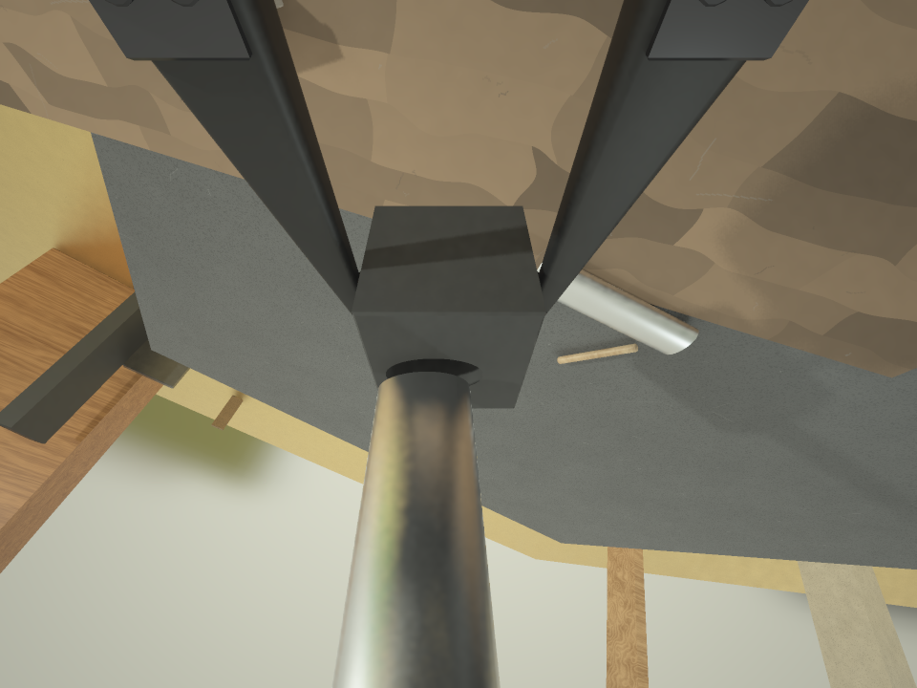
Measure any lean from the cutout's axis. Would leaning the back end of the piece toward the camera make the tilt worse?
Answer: Yes
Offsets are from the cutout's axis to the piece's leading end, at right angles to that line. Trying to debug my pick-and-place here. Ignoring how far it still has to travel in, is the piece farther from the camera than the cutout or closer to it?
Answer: Closer
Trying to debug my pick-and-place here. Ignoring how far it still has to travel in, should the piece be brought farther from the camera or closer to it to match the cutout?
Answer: Farther
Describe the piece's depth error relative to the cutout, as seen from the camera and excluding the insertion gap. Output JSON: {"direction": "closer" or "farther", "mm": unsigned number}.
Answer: {"direction": "closer", "mm": 2}
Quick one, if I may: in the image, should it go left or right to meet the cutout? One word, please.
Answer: right
